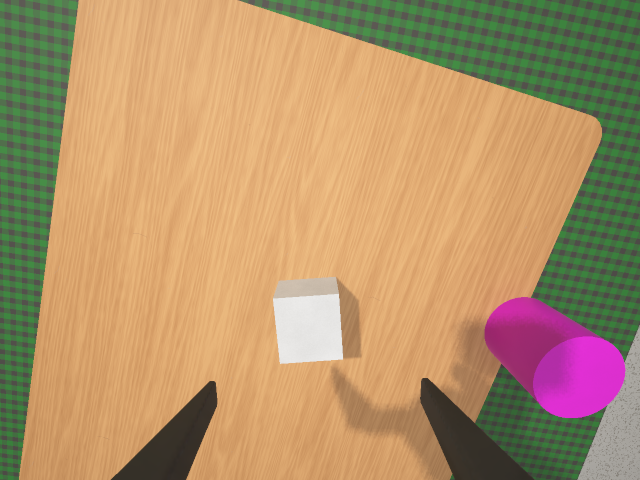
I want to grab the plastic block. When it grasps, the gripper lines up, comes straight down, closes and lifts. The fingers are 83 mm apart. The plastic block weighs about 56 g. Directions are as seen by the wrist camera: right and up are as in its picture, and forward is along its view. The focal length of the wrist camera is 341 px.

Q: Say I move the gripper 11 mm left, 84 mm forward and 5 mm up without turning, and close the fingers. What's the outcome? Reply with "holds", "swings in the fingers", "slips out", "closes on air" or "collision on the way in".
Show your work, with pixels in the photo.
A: Open fingertips: (239, 327) and (366, 325)
Their height above the table: 27 mm
Way in: clear.
The fingers overlap it by 6 mm from their tips.
Width at the pads: 41 mm
Once gripped, the pads press on it head-on.
Weight: about 56 g
Center of mass: (309, 318), 1 mm horizontally from the middle of where it's gripped
The pads can hold that.
Answer: holds
